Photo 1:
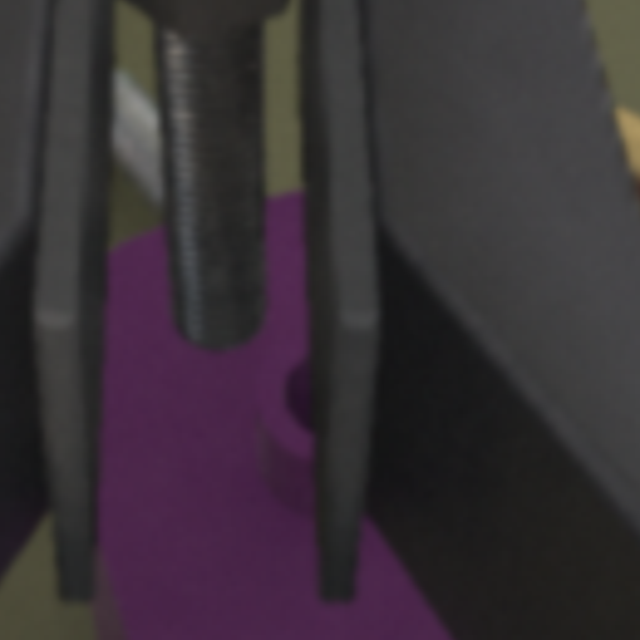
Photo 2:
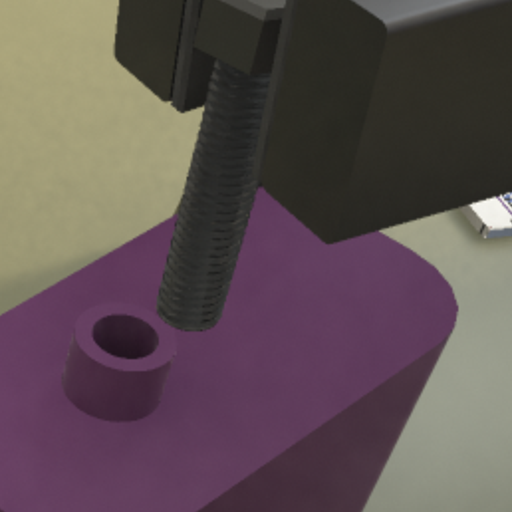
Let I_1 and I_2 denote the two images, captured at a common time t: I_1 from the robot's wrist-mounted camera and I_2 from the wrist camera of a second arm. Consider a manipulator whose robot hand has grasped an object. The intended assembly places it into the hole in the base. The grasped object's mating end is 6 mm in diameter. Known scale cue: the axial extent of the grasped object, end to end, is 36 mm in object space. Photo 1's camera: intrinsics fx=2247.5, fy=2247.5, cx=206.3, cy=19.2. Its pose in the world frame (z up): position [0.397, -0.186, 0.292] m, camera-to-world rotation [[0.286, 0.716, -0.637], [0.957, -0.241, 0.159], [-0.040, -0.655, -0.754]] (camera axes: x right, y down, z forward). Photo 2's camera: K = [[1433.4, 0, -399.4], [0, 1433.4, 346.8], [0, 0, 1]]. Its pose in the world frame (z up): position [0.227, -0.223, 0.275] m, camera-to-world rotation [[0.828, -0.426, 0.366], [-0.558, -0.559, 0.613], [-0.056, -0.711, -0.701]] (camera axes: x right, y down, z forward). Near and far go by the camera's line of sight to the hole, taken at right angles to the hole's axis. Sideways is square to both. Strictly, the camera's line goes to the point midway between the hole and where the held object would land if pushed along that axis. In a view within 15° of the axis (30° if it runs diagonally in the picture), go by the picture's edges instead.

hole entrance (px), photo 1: (336, 392)
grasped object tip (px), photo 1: (219, 313)
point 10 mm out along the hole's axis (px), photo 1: (336, 304)
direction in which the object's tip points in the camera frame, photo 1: [0.03, 0.68, 0.73]
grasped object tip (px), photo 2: (187, 312)
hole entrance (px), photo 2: (125, 336)
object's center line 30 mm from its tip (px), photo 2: (259, 40)
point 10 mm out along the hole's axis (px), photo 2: (145, 263)
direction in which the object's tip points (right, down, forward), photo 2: [0.09, 0.71, 0.70]
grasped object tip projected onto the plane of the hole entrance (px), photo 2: (165, 381)
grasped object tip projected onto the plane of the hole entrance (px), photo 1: (224, 397)

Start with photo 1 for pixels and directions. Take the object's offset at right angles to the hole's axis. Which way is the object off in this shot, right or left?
It's off to the left.

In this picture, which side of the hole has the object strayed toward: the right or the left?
It has strayed toward the left.

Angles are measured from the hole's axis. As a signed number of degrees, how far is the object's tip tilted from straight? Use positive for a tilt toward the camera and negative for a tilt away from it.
+1.8°

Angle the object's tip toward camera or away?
away
